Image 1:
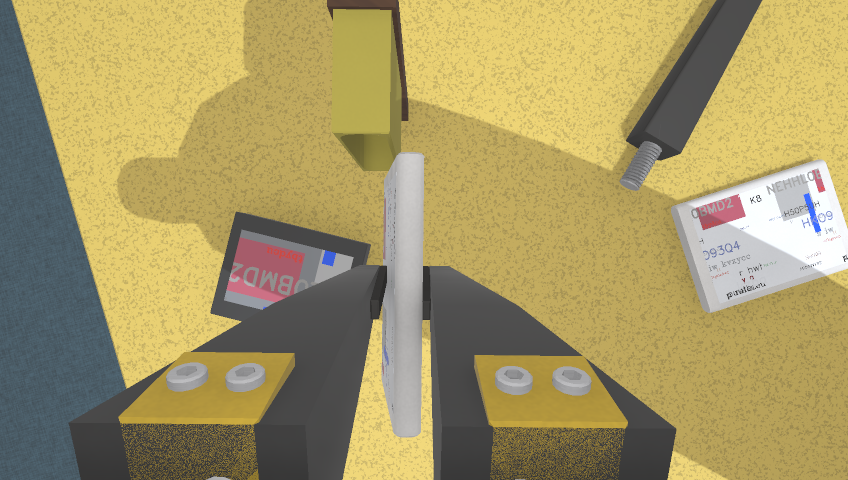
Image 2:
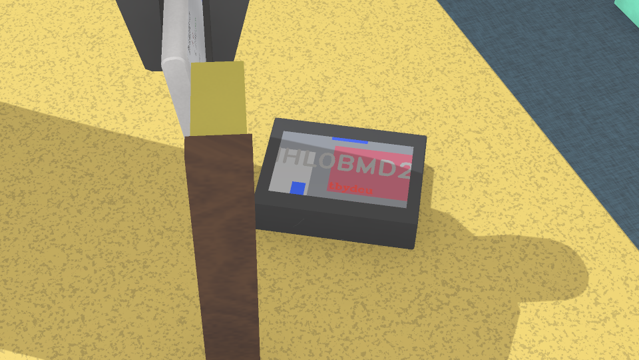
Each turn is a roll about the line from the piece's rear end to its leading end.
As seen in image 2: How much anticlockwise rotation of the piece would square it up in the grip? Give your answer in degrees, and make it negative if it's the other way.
-9
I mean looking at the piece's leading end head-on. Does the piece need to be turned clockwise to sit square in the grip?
Yes
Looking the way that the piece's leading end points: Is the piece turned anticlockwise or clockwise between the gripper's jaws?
Clockwise
